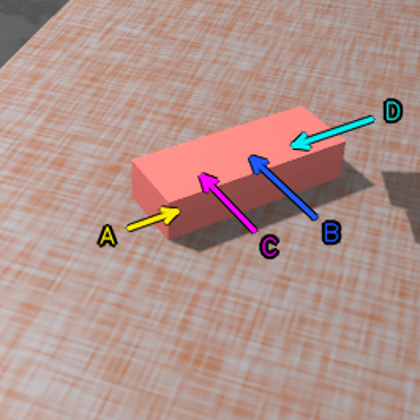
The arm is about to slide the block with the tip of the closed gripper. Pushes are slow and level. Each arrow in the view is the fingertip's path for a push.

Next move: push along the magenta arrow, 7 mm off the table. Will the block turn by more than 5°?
Yes.
